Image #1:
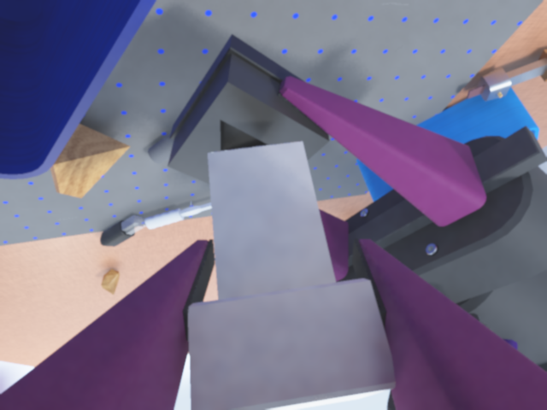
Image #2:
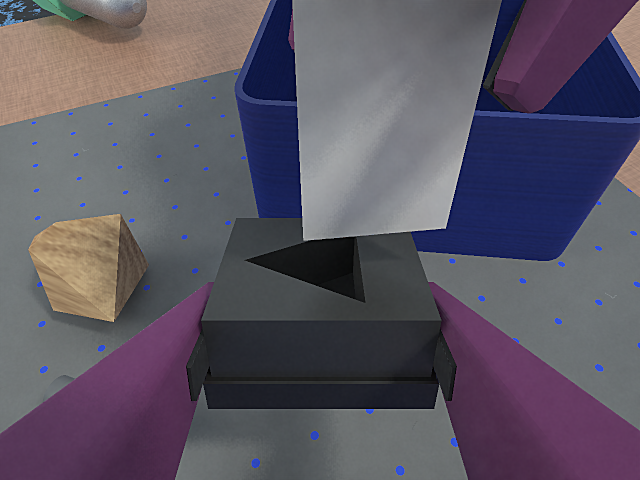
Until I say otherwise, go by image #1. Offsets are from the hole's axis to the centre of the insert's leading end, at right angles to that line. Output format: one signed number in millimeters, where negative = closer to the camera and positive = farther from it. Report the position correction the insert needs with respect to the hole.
9.1

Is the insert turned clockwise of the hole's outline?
No.

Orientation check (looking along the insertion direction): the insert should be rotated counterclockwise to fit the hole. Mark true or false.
False

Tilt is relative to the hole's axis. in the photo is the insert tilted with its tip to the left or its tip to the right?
left

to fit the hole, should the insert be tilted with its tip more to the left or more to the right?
right

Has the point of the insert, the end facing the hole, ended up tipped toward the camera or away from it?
Toward the camera

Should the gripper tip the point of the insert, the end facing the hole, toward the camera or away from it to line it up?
Away from it

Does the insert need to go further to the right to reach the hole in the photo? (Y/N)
N
